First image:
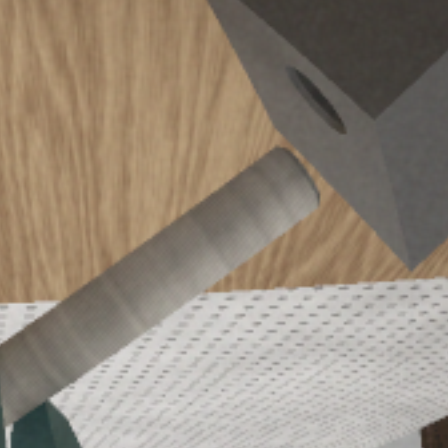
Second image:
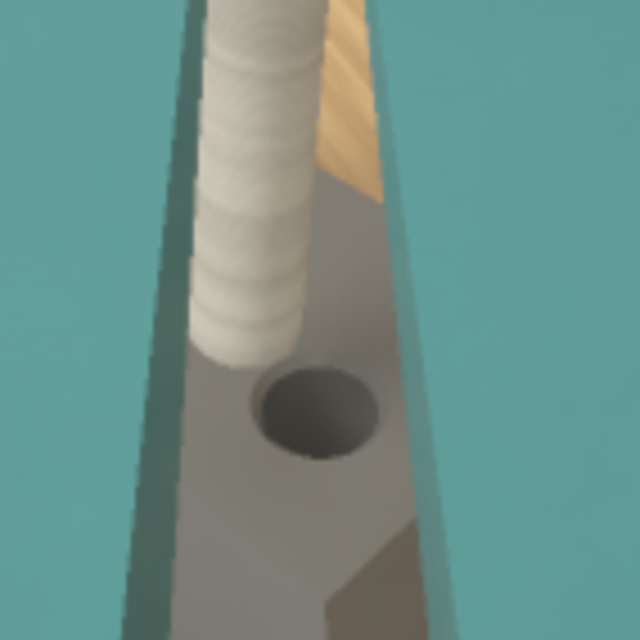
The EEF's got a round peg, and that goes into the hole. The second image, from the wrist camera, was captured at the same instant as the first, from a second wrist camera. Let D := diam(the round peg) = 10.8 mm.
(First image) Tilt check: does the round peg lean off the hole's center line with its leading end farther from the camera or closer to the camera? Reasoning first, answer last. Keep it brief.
If it were straight, the round peg would be seen about 83° from end-on
It's seen about 79° from end-on
Its tail end leans 83 - 79 = 4° closer to the camera, so its leading end points farther from the camera
Answer: farther
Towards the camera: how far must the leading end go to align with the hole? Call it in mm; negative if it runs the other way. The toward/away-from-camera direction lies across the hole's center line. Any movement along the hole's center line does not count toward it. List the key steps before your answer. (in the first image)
The first image: leading end at (301, 173), hole at (315, 99)
The second image: leading end at (242, 330), hole at (319, 403)
Let g be the gap along the axis, d the offset away from the first image's camera, and s the offset downward in the first image
s ≈ 6.5 mm
In the first image it looks 8.6 mm out along the axis: 0.98 g + 0.19 d = 8.6
In the second image it looks 6.0 mm out along the axis: 0.73 g + 0.65 d - 0.23 s = 6.0
Solving: g = 8.4 mm, d = 2.1 mm
Answer: 2.1
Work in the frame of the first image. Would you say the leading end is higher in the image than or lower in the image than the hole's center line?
lower
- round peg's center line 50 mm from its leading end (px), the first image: (24, 371)
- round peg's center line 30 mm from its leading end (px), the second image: (262, 52)
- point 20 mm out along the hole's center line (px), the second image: (311, 221)
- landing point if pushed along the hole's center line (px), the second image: (246, 404)
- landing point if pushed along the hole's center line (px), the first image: (343, 135)
